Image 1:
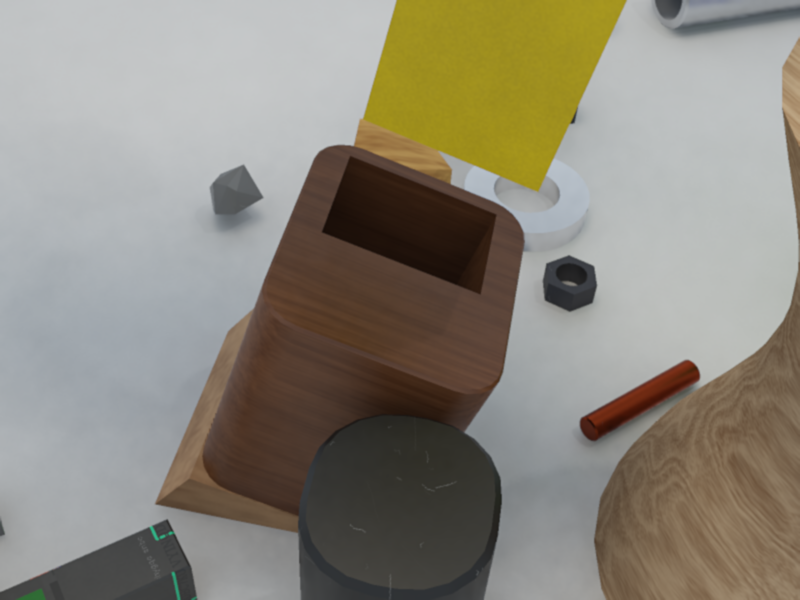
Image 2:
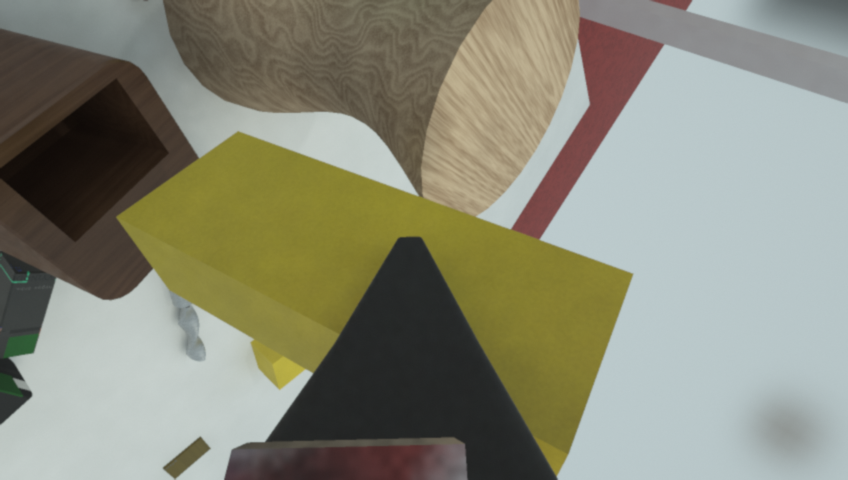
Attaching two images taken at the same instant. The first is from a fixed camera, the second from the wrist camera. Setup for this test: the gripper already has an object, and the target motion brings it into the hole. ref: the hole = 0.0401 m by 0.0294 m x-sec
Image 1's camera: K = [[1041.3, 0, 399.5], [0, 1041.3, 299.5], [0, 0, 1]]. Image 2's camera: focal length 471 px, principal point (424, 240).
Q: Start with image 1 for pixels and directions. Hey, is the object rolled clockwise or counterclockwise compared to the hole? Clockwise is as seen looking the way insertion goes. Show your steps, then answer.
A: Across its tip, its midline runs from (384, 85) to (552, 154)
Matched to the hole, that would run from (381, 91) to (553, 148)
So it's rolled about 7° clockwise
Answer: clockwise
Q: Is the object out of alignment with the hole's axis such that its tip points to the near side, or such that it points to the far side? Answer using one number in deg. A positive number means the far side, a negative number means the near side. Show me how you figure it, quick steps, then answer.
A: If it were straight, the object would be seen about 55° from end-on
It's seen about 56° from end-on
Its back end leans 56 - 55 = 1° to the far side, so its tip points to the near side
Answer: -1
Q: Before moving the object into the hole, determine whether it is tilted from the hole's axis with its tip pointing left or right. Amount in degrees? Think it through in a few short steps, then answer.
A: Tip at (467, 120)
20 mm back along its center line: (497, 41)
If it were straight, that would be at (504, 45)
The difference has a component of 8.6 px left
At about 5.02 px/mm, that's 8.6 / 5.02 = 1.7 mm
Its back end leans asin(1.7 / 20) = 5° that way, so its tip points right
Answer: right, 5 deg
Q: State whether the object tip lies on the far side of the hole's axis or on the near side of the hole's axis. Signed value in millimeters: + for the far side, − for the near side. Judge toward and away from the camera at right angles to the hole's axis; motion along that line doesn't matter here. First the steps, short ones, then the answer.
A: Image 1: tip at (467, 120), hole at (413, 222)
Image 2: tip at (203, 210), hole at (95, 161)
Let g be the gap along the axis, d the offset away from image 1's camera, and s the offset to the right in image 1
s ≈ 0.7 mm
In image 1 it looks 24.7 mm out along the axis: 0.75 g + 0.67 d = 24.7
In image 2 it looks 26.8 mm out along the axis: 0.6 g - 0.66 d + 0.45 s = 26.8
Solving: g = 38.0 mm, d = -5.6 mm
Answer: -5.6
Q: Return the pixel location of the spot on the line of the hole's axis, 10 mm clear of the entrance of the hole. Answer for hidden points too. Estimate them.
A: (427, 194)
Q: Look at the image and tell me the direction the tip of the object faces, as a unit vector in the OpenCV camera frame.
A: [-0.25, 0.66, 0.70]
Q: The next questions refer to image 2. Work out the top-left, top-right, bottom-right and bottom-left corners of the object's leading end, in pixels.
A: (115, 216), (238, 130), (266, 205), (169, 290)
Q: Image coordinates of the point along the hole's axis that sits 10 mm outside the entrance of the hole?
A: (119, 170)
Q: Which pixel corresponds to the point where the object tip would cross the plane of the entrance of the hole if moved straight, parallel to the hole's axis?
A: (107, 174)
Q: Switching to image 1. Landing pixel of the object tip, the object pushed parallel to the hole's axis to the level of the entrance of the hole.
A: (409, 238)
